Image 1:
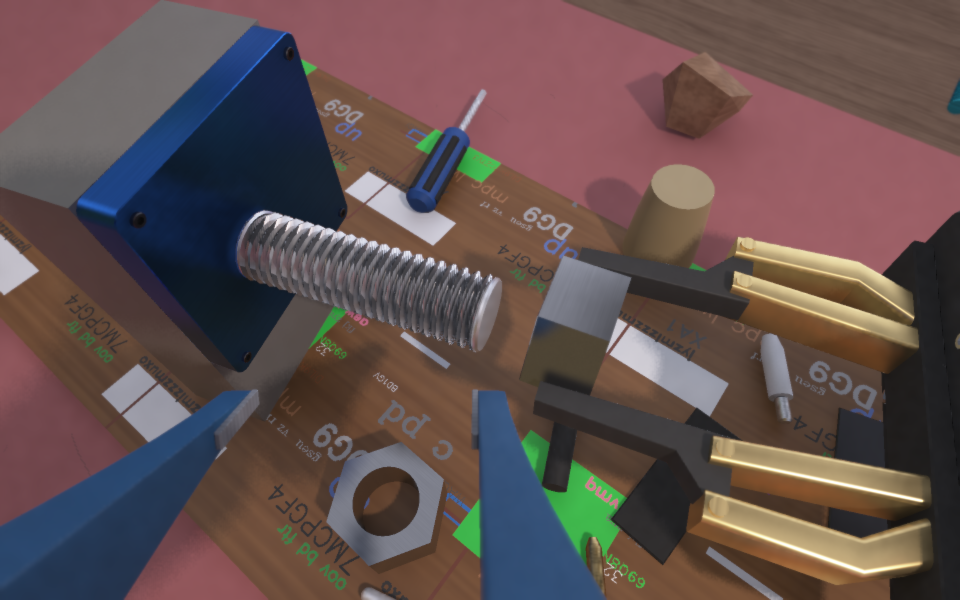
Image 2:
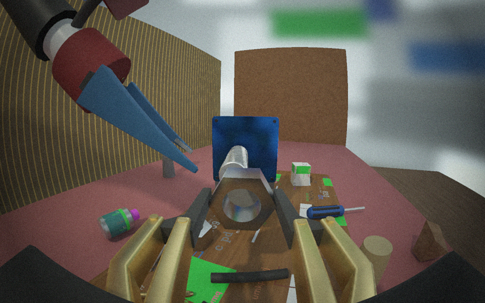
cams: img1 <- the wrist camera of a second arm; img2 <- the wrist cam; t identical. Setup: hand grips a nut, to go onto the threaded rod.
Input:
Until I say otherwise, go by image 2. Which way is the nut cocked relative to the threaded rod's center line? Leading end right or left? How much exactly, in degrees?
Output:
right, 2 degrees
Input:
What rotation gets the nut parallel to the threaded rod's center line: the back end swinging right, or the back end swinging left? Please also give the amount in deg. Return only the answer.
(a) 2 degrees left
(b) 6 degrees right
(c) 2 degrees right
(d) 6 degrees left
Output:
c
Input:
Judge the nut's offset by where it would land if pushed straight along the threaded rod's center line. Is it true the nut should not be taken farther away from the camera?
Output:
Yes
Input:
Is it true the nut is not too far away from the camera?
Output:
No
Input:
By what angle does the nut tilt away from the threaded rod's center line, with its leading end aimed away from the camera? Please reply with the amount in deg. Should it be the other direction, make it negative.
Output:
-2
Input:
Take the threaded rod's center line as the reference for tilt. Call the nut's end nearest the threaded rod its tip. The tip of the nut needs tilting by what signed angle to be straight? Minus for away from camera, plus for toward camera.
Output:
-2°
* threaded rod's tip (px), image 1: (490, 315)
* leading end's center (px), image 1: (543, 319)
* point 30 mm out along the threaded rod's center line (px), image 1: (589, 346)
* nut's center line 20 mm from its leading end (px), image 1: (606, 341)
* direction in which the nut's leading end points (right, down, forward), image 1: [-0.92, -0.32, 0.22]
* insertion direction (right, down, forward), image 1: [-0.93, -0.28, 0.22]
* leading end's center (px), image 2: (243, 192)
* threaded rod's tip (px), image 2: (233, 176)
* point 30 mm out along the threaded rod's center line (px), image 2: (229, 191)
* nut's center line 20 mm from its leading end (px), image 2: (241, 205)
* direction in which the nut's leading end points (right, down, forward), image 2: [0.07, -0.21, 0.97]
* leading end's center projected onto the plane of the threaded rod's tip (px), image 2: (243, 185)
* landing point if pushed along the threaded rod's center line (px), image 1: (499, 305)
